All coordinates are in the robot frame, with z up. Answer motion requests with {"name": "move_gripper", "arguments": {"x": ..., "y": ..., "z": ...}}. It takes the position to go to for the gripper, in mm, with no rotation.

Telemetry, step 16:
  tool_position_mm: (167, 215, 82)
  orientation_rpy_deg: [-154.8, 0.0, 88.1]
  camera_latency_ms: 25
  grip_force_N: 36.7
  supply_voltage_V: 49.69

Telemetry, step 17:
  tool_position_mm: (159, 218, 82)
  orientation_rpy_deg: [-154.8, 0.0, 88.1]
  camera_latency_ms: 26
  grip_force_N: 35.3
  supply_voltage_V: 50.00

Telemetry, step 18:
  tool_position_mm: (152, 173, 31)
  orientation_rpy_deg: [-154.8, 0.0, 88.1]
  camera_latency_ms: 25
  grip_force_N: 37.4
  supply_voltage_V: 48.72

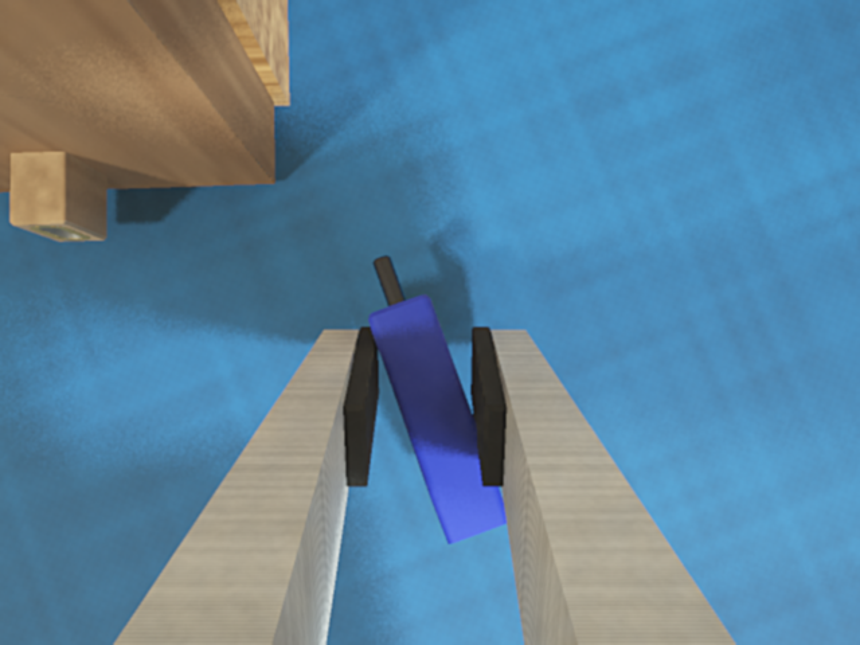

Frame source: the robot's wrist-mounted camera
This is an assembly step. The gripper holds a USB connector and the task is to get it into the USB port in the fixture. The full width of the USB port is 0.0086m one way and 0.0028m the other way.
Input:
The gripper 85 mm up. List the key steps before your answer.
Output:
Now at (152, 173, 31)
Move by (0, 0, 85)
x: 152 + 0 = 152
y: 173 + 0 = 173
z: 31 + 85 = 116
Answer: {"name": "move_gripper", "arguments": {"x": 152, "y": 173, "z": 116}}
